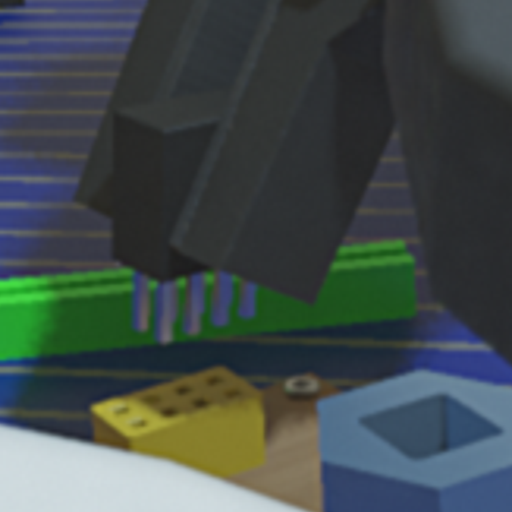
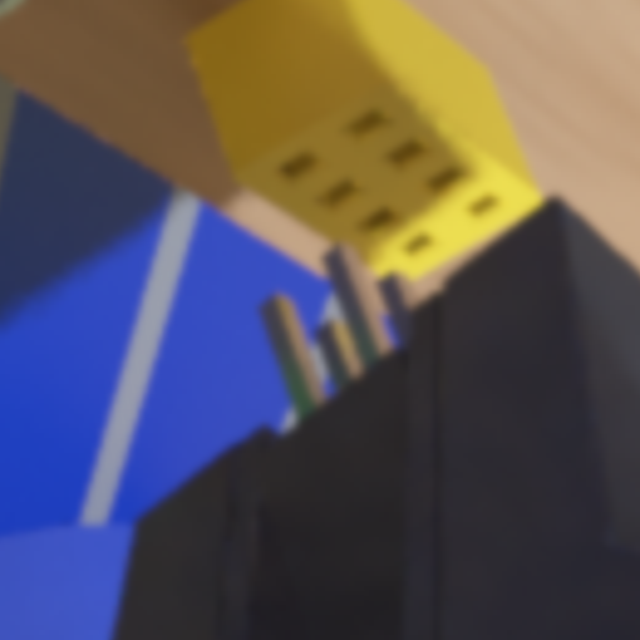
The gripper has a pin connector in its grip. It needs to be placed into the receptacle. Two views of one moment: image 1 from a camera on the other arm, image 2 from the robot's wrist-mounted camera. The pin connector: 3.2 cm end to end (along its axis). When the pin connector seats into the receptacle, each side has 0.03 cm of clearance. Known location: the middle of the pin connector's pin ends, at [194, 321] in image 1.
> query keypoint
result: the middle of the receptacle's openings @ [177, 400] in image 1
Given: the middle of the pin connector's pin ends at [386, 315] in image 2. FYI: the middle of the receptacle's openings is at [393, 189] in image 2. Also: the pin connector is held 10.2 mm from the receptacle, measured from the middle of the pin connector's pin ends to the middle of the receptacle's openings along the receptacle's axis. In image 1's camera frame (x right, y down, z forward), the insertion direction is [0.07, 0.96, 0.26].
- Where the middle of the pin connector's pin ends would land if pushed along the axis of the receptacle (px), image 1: [198, 387]
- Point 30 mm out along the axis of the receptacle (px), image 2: [557, 614]

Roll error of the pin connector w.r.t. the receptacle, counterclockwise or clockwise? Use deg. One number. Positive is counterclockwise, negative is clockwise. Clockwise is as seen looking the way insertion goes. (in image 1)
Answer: +8

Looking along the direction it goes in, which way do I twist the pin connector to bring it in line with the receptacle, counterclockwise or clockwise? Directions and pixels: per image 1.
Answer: Twist it 8° clockwise.
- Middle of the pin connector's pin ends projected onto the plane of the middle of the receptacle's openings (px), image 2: [335, 178]
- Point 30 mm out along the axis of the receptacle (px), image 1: [162, 199]

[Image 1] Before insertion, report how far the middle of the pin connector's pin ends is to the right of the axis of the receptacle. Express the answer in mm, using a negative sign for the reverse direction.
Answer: +3.2

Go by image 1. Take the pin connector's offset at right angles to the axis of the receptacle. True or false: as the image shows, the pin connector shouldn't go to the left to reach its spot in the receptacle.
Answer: False
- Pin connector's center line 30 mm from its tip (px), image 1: [199, 117]
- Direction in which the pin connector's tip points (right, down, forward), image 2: [-0.31, -0.69, 0.66]

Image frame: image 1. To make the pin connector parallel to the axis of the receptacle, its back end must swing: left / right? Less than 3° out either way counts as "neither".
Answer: Left

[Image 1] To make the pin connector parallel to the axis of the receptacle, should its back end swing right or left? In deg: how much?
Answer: Left, 5°
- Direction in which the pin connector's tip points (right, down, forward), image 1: [-0.02, 0.97, 0.26]

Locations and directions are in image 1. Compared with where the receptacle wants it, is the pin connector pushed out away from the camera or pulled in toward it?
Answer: Pushed out

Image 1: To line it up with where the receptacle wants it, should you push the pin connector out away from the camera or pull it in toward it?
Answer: Pull in

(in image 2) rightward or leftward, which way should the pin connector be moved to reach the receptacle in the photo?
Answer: rightward

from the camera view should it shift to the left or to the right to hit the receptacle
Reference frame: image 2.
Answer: to the right
